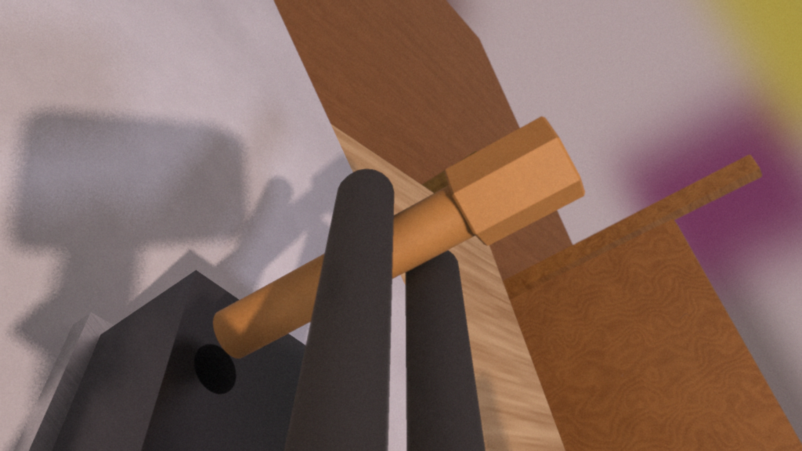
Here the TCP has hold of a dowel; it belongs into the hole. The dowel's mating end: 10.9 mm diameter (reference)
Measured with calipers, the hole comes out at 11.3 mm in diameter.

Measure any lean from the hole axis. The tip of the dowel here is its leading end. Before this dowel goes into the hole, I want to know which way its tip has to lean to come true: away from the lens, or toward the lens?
Away from the lens
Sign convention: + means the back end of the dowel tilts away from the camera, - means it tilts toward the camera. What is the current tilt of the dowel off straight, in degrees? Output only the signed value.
+11
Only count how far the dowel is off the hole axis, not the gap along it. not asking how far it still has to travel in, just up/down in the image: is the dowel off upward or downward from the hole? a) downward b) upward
b
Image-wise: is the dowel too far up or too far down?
Too far up
